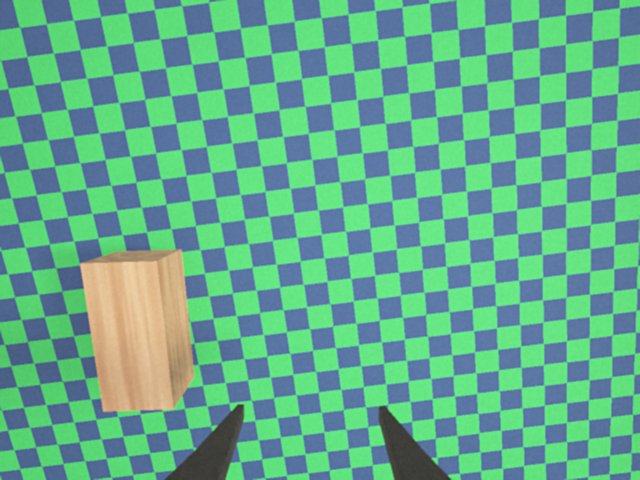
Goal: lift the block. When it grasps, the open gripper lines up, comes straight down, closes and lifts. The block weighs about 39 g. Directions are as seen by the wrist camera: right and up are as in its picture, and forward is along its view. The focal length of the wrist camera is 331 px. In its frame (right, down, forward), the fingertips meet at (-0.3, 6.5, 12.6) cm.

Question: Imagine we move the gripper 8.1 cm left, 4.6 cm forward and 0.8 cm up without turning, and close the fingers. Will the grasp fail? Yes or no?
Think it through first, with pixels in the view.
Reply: Open fingertips: (107, 350) and (206, 351)
Their height above the table: 0.9 cm
Way in: clear.
The fingers overlap it by 1.8 cm from their tips.
Width at the pads: 3.3 cm
Once gripped, the pads press on it head-on.
Weight: about 39 g
Center of mass: (144, 326), 1.5 cm horizontally from the middle of where it's gripped
The pads can hold that.
Answer: No

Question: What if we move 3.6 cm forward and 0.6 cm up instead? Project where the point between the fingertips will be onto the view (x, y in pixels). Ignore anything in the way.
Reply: (313, 359)
